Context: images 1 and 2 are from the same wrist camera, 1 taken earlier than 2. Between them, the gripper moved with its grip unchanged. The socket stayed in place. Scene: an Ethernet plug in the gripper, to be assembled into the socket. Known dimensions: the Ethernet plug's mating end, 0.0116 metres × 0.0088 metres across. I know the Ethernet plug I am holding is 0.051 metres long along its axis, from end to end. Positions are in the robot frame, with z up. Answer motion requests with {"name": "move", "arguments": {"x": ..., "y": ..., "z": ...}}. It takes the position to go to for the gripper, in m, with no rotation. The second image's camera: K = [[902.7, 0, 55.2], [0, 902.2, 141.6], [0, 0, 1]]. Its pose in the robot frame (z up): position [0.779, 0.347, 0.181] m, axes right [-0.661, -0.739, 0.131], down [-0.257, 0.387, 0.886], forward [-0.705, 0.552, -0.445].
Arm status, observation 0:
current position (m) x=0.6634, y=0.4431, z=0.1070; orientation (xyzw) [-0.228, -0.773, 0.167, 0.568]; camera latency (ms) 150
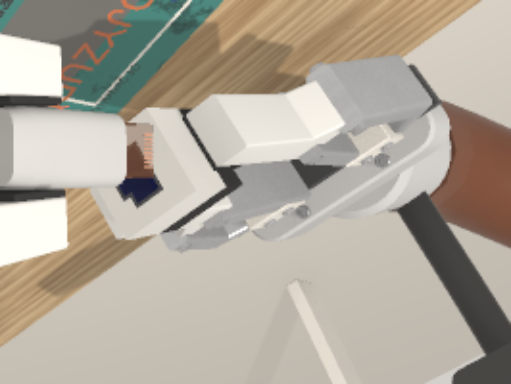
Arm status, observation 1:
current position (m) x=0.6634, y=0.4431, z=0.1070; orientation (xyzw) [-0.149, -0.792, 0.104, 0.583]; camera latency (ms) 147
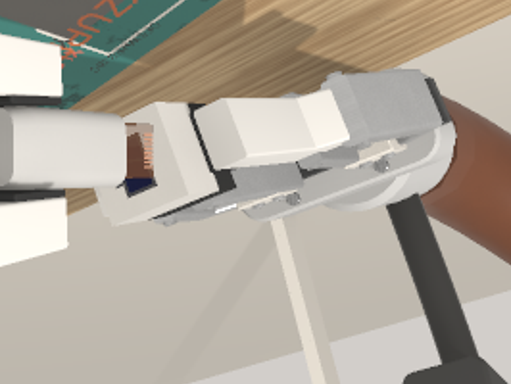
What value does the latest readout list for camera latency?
147 ms
